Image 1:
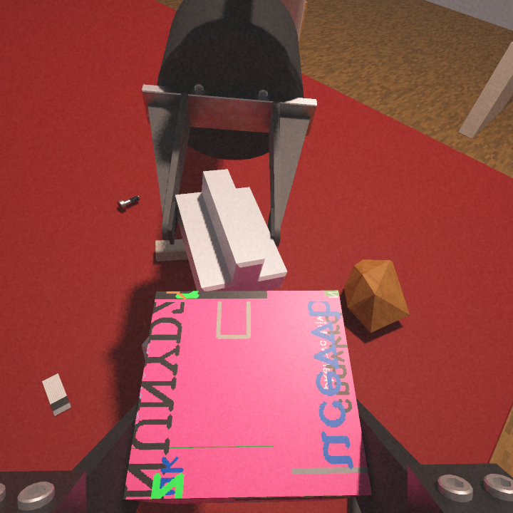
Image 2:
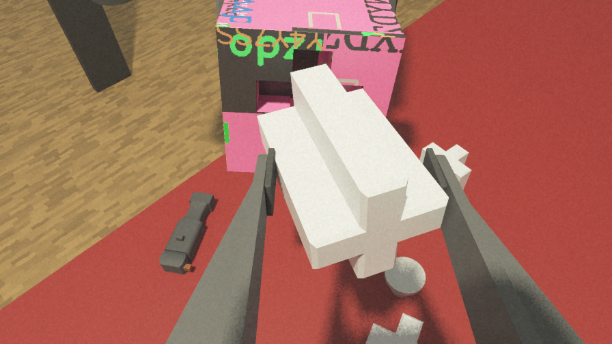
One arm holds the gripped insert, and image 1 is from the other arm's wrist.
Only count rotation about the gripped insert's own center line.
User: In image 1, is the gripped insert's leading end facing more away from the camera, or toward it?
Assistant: toward
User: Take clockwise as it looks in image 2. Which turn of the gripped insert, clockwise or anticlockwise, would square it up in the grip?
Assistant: clockwise
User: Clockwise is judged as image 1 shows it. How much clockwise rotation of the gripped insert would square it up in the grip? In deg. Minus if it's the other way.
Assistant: -4
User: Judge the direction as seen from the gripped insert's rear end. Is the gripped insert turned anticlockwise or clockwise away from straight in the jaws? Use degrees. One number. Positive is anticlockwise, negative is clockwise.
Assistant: 4
